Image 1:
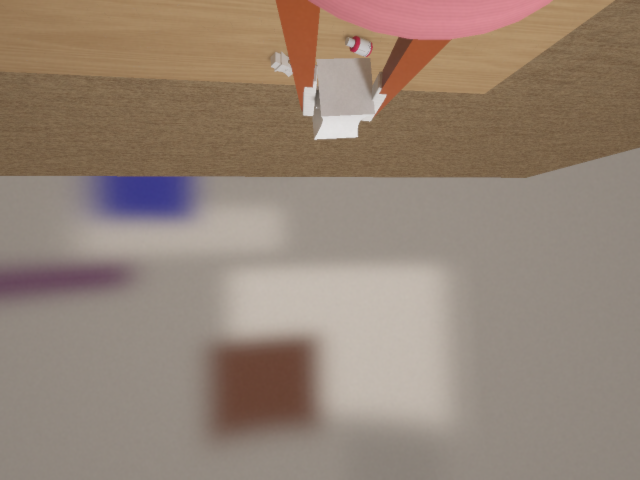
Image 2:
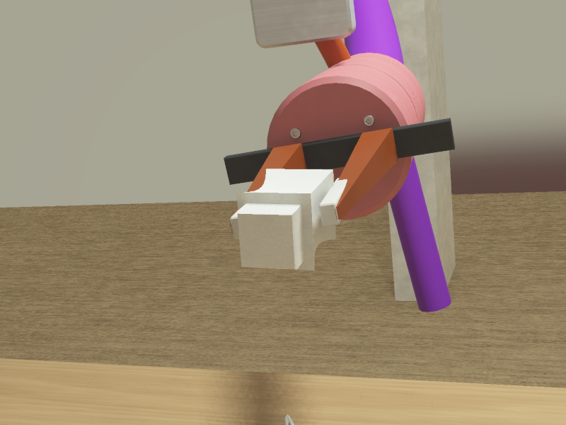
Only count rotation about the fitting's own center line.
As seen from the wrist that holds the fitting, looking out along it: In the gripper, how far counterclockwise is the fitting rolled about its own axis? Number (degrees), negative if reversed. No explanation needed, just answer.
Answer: 9
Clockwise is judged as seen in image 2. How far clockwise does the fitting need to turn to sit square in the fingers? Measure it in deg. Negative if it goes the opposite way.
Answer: -9
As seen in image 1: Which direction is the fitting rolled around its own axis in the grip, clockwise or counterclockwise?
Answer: counterclockwise
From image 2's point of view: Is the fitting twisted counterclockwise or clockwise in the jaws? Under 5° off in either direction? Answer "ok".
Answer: clockwise
